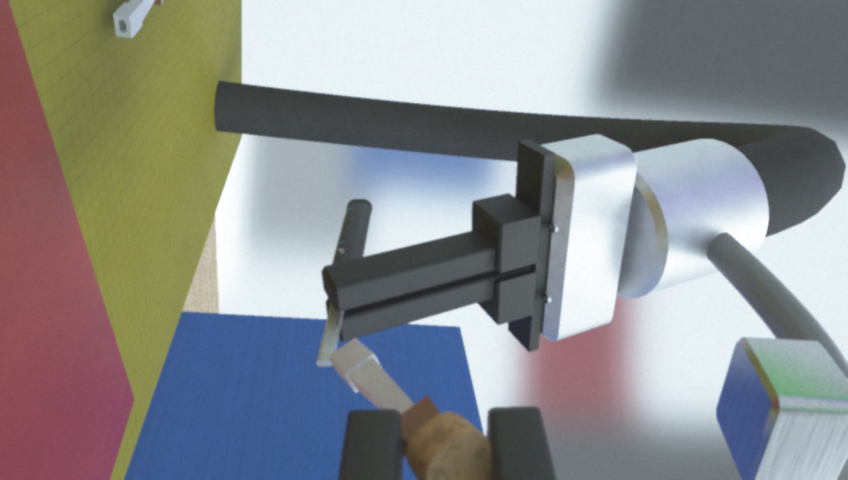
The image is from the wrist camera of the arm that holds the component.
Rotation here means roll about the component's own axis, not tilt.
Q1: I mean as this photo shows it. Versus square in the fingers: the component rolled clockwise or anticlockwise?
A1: anticlockwise
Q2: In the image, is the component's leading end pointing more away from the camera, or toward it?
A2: away
